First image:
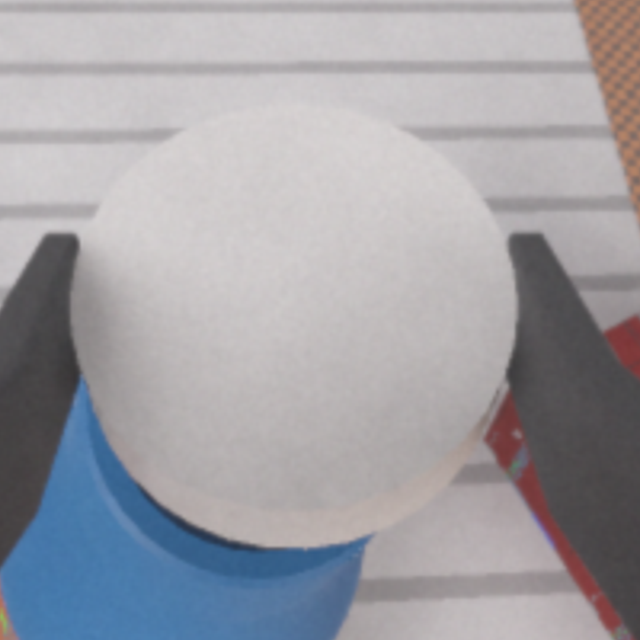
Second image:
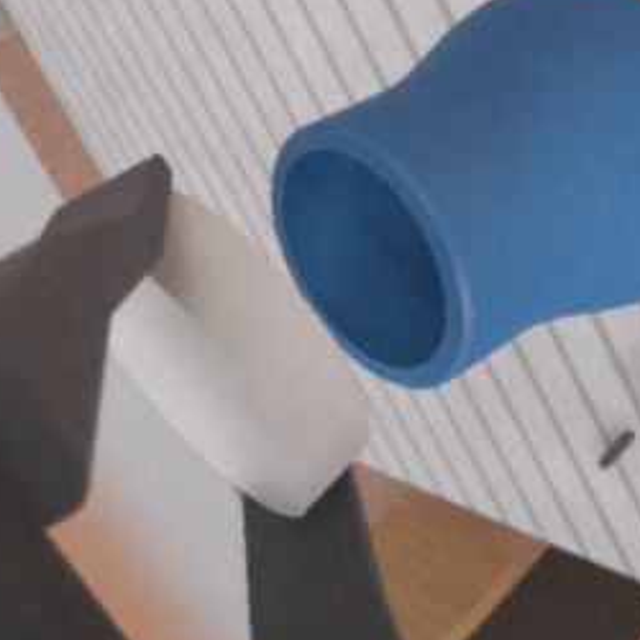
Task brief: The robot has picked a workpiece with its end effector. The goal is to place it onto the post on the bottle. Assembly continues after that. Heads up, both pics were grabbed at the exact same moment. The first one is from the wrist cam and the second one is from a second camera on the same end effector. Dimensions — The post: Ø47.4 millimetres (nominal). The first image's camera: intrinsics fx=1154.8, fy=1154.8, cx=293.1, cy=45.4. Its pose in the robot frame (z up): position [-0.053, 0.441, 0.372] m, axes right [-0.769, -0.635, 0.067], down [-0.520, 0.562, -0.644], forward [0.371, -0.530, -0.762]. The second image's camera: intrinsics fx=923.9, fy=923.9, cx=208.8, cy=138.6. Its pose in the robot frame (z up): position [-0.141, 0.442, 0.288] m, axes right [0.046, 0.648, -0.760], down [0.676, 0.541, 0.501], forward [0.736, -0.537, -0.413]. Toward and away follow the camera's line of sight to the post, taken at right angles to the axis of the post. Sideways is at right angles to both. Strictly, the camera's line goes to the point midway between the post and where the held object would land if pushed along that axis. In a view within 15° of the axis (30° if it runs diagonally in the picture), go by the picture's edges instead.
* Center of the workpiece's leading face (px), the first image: (293, 332)
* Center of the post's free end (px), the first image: (251, 404)
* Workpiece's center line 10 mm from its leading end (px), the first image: (293, 294)
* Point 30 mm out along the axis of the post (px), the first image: (304, 310)
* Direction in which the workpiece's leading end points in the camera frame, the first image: [0.00, 0.63, 0.77]
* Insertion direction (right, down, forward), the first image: [-0.24, 0.61, 0.75]
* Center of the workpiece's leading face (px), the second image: (240, 320)
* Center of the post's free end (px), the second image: (356, 259)
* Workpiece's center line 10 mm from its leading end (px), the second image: (192, 363)
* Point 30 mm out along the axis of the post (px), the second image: (206, 341)
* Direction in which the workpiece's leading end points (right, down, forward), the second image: [0.72, -0.56, 0.41]
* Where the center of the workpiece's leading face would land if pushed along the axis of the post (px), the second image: (355, 258)
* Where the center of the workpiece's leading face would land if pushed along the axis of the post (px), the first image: (253, 404)

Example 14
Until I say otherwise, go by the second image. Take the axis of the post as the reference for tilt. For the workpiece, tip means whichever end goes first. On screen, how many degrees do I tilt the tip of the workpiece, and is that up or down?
13°, down

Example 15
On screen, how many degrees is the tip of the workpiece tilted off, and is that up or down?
13°, up

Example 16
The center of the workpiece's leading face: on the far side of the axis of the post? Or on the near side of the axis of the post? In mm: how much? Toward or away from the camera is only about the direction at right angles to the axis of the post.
0 mm

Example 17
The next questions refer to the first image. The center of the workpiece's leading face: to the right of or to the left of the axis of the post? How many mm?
0 mm

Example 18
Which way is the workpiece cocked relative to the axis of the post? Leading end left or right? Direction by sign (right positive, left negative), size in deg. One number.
12

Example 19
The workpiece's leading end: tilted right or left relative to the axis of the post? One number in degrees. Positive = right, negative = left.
12
